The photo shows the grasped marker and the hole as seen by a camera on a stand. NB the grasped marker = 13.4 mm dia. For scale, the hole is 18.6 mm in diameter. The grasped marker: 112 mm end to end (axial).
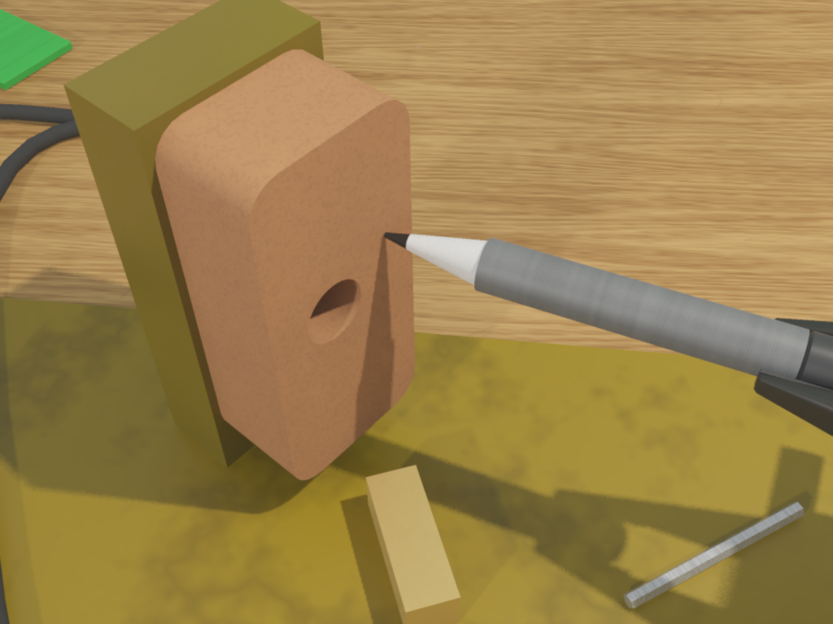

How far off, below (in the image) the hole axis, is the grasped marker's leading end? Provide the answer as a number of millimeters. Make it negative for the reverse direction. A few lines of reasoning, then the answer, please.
Leading end at (385, 234), hole at (335, 311)
Gap along the axis ≈ 0.4 mm
Pushed straight in, it lands at (383, 234)
Its miss has a component of 91.9 px up in the image
Scale that way ≈ 4.01 px/mm
Offset = 91.9 / 4.01 = 22.9 mm
Answer: -22.9

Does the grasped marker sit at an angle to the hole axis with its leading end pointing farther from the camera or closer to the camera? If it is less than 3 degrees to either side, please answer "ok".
closer

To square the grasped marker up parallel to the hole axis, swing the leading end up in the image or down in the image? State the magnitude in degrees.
up, 15 degrees
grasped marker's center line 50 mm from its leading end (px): (578, 292)
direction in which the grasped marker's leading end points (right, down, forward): [-0.92, -0.29, 0.25]
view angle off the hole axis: 59 degrees
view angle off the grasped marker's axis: 72 degrees
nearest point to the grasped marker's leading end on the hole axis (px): (336, 312)
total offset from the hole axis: 22.9 mm
